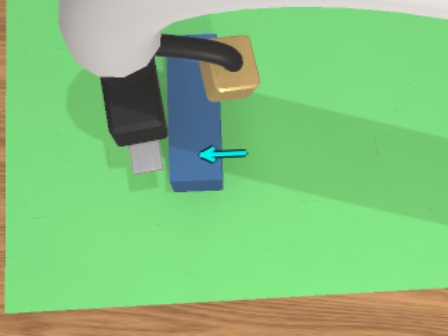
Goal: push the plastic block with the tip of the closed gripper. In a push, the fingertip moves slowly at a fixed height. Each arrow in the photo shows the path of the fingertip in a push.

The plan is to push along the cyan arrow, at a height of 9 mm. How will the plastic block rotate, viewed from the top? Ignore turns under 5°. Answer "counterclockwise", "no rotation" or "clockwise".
clockwise
